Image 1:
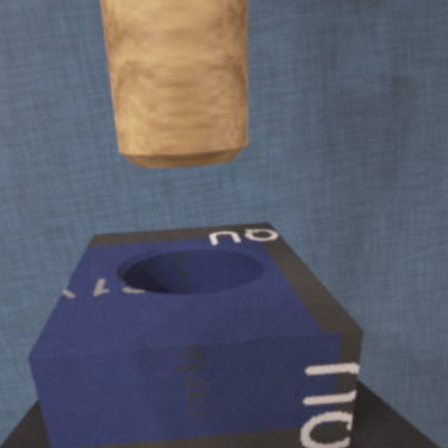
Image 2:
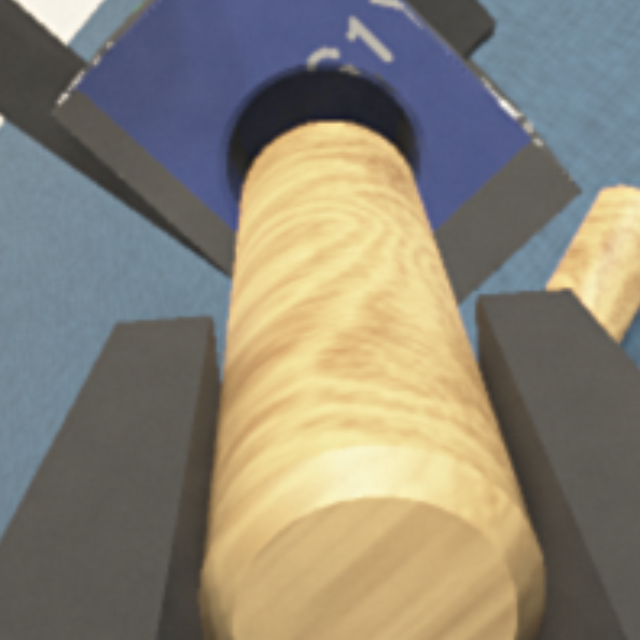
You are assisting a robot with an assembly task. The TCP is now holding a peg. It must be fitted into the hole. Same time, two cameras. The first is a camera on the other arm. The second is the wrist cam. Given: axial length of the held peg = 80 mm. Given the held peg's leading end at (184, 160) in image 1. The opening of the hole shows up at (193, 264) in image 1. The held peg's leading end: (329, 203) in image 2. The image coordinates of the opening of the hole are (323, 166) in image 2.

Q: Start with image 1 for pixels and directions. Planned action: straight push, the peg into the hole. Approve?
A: Yes. It's lined up and straight, so push it straight in.
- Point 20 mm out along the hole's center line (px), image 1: (185, 142)
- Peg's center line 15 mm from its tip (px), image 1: (177, 48)
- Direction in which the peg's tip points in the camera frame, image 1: [0.05, 0.88, 0.47]
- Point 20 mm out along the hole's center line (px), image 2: (328, 214)
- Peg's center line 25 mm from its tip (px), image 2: (338, 279)
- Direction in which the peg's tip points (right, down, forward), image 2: [-0.06, -0.32, 0.94]
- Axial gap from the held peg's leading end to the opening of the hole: 17.3 mm
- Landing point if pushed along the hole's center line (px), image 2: (325, 163)
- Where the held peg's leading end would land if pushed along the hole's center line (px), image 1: (191, 265)
